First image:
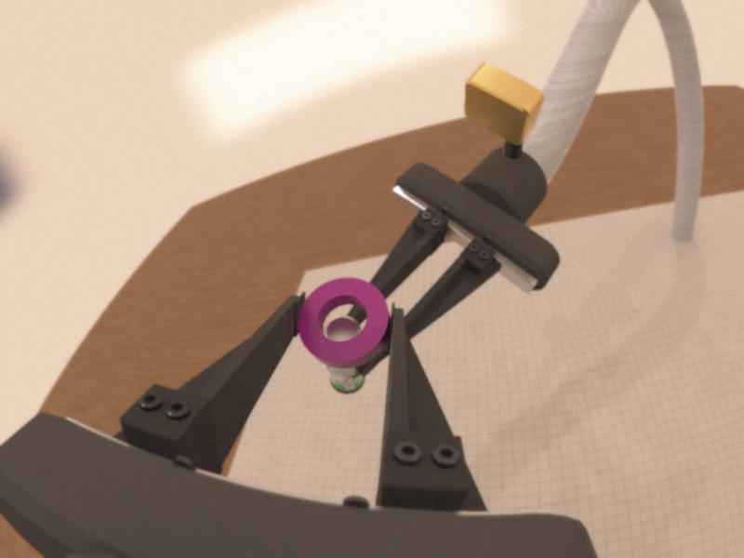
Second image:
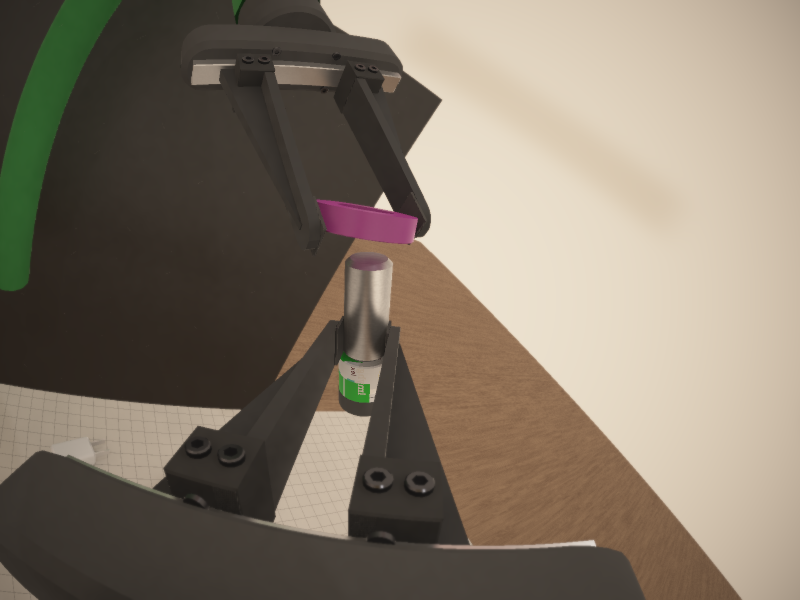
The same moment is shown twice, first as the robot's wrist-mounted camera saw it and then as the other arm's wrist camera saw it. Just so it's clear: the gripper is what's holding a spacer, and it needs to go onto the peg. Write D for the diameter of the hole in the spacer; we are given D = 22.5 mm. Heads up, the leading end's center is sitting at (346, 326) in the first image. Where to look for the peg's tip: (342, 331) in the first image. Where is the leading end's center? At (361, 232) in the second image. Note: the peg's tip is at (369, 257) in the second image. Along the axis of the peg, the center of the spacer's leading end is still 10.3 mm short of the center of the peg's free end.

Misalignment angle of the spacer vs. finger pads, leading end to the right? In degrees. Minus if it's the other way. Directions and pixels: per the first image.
+11
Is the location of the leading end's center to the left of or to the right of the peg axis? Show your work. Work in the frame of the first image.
Leading end at (346, 326), peg at (342, 331)
Gap along the axis ≈ 10.3 mm
Pushed straight on, it lands at (347, 335)
Its miss has a component of 4.9 px to the right
Scale that way ≈ 2.04 px/mm
Offset = 4.9 / 2.04 = 2.4 mm
Final answer: Right
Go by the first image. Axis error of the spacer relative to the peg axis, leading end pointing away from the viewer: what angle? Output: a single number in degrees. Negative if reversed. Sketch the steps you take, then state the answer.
Leading end at (346, 326)
10 mm back along its center line: (341, 317)
If it were straight, that would be at (345, 316)
The difference has a component of 0.4 px toward the viewer
At about 2.01 px/mm, that's 0.4 / 2.01 = 0.2 mm
Its rear end leans asin(0.2 / 10) = 1° that way, so its leading end points away from the viewer
Final answer: +1
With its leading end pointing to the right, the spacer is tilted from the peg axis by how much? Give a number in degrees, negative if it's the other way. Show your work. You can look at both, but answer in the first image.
Leading end at (346, 326)
10 mm back along its center line: (341, 317)
If it were straight, that would be at (345, 316)
The difference has a component of 4.4 px to the left
At about 2.27 px/mm, that's 4.4 / 2.27 = 1.9 mm
Its rear end leans asin(1.9 / 10) = 11° that way, so its leading end points to the right
Final answer: +11
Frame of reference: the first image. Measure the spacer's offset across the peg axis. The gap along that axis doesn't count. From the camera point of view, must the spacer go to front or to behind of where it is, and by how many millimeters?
To behind, 2.7 mm
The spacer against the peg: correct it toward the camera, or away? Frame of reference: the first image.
away
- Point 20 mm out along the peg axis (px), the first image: (340, 311)
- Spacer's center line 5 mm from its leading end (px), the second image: (363, 219)
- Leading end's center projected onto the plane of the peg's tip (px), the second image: (360, 257)
